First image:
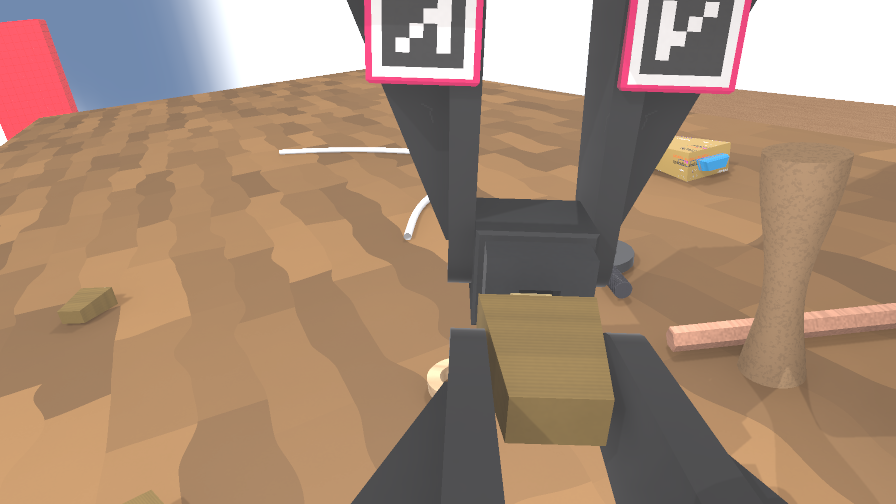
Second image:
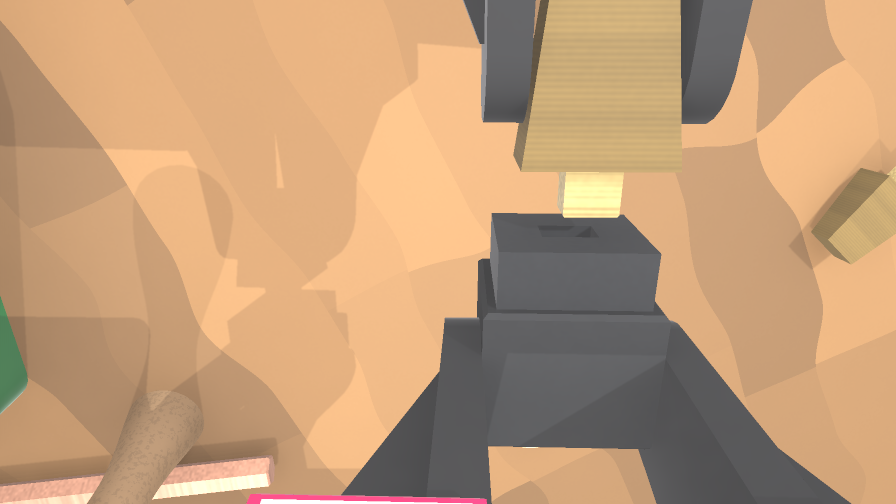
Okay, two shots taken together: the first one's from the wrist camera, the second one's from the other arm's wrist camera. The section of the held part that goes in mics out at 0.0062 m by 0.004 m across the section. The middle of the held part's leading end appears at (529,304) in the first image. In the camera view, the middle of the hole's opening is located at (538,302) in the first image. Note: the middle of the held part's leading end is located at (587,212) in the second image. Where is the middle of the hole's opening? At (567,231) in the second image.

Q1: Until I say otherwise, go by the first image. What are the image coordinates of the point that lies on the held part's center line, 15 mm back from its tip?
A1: (544,363)
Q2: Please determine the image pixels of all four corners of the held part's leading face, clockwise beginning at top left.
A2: (510,292), (551,293), (548,316), (508,315)
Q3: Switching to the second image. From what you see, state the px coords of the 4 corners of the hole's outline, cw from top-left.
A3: (537,225), (591,226), (599,237), (542,236)
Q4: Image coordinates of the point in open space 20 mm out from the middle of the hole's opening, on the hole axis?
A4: (582,48)
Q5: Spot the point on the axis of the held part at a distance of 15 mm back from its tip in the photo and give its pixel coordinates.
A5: (599,73)
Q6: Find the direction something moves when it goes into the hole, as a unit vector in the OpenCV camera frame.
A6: [0.00, 0.94, 0.35]
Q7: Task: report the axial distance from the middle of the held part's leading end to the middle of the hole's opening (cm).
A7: 0.3
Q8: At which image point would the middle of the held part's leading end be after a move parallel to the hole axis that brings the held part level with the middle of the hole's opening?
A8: (585,234)
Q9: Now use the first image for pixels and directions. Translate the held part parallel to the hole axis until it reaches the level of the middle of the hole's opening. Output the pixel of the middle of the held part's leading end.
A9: (527,296)
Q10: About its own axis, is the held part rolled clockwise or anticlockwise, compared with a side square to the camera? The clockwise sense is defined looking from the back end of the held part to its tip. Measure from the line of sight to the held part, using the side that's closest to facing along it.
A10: Clockwise
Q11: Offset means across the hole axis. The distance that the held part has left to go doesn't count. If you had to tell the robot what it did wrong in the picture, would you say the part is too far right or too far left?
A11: I'd say it's too far left.
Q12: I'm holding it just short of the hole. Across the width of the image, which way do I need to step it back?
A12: To the right.
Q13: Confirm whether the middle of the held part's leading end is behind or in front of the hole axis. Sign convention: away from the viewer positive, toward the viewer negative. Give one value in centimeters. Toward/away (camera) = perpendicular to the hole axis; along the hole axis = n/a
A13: -0.2
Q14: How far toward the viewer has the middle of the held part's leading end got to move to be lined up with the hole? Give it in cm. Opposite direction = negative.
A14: -0.2
